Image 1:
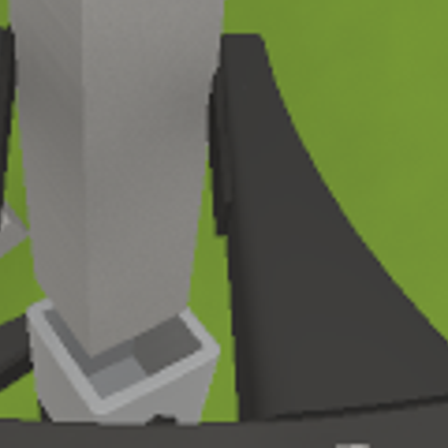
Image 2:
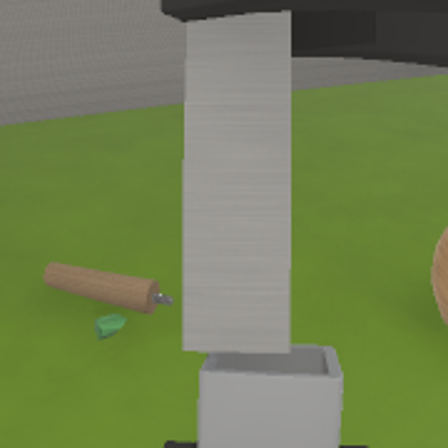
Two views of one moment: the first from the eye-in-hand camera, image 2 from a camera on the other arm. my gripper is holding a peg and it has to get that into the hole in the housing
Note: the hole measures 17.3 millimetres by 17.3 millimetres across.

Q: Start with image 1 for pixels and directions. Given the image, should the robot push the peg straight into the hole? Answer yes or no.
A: No. Swing the peg's back end 2° toward the camera, pivoting on its tip. Shift the peg 2.1 mm right and 5.3 mm toward the camera. Then push it straight in.

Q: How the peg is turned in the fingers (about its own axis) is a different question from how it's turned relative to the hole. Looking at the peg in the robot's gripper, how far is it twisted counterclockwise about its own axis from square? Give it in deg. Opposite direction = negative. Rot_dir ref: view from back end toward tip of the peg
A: 32
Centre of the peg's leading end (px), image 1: [109, 295]
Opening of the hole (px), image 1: [122, 331]
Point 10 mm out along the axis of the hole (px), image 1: [124, 305]
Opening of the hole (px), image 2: [272, 357]
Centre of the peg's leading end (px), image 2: [239, 341]
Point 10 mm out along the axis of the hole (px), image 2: [275, 298]
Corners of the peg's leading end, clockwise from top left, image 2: [196, 329], [288, 331], [289, 353], [182, 350]
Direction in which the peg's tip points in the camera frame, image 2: [-0.01, 0.99, -0.11]
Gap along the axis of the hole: 2.3 mm
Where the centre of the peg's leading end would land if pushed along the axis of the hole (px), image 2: [239, 354]
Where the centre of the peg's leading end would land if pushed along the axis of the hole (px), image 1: [109, 301]
